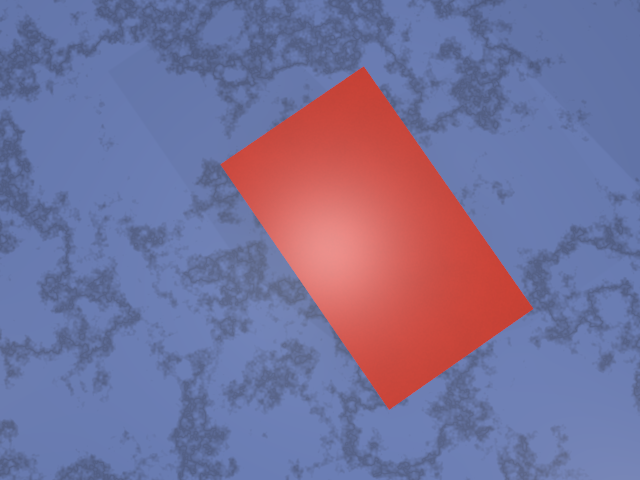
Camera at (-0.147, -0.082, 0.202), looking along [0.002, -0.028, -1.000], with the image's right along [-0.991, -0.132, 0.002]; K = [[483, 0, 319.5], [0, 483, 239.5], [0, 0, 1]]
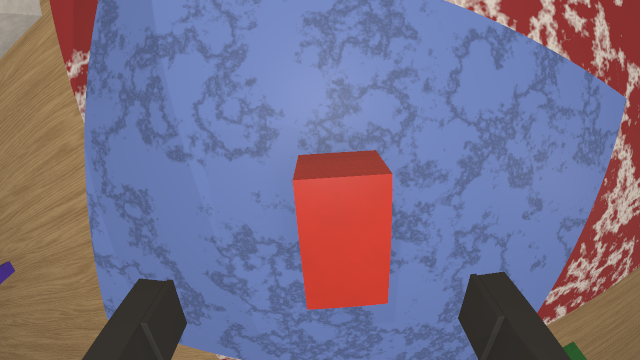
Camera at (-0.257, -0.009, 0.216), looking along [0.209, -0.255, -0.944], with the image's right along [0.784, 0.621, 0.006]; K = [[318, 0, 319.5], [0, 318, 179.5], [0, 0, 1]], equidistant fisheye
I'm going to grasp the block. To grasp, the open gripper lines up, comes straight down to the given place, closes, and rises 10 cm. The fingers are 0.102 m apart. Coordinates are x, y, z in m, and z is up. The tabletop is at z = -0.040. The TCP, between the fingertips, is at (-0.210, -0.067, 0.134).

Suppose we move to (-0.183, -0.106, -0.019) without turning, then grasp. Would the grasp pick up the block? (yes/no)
no

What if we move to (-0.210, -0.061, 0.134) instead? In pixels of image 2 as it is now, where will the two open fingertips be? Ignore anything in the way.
(186, 294) and (473, 287)

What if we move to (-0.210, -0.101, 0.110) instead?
(170, 308) and (387, 312)

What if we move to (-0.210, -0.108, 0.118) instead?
(160, 325) and (379, 332)
